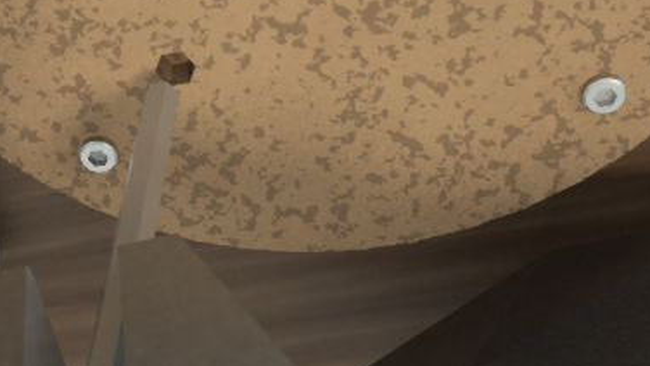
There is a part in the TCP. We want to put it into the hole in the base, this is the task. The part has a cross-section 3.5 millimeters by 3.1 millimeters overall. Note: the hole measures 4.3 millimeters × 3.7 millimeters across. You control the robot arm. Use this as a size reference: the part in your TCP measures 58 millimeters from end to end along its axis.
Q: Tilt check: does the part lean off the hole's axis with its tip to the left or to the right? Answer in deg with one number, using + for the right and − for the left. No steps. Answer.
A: 0
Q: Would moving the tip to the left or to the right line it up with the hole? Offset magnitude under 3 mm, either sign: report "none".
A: none
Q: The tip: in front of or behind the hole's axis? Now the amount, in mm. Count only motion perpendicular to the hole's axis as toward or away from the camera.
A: 0 mm
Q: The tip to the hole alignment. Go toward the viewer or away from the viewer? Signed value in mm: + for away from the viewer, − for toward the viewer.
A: 0
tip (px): (161, 95)
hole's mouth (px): (175, 69)
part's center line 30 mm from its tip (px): (121, 303)
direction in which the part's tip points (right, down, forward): [0.12, -0.58, 0.81]
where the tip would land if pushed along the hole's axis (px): (166, 70)
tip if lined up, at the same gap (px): (170, 94)
